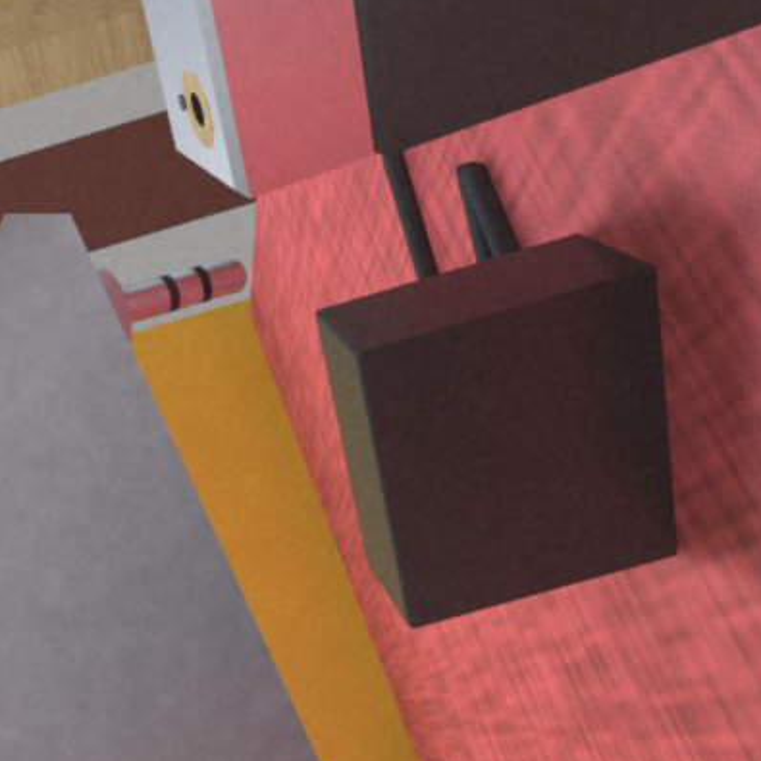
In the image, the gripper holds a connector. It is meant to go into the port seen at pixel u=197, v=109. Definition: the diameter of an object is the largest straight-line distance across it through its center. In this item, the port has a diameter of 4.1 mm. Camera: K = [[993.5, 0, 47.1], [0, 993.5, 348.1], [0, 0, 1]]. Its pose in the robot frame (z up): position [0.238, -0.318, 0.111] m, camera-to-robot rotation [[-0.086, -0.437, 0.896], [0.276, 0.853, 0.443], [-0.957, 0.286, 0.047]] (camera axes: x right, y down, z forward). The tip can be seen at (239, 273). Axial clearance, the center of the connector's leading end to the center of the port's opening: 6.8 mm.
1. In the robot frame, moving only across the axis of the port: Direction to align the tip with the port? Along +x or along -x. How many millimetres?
24.9 mm +x
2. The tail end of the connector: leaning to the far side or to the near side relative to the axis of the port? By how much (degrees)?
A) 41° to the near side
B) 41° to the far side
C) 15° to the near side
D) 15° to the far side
C
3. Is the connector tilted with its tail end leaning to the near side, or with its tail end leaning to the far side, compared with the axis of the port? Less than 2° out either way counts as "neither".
near side
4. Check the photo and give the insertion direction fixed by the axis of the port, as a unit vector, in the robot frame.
[0.12, 0.00, -0.99]
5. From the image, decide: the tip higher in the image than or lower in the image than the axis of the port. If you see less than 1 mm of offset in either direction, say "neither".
lower
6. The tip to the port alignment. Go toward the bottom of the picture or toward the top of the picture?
up
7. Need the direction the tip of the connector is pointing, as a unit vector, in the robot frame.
[0.32, 0.16, -0.93]
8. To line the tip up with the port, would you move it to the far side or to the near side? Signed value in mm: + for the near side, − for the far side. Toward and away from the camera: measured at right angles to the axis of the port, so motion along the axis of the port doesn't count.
-20.1
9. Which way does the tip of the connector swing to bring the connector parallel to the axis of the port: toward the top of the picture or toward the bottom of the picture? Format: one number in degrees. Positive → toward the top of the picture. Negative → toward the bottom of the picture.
5
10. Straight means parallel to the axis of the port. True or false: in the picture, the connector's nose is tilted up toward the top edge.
False
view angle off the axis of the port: 74°
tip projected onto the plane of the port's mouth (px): (304, 250)
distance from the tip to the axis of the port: 26.8 mm
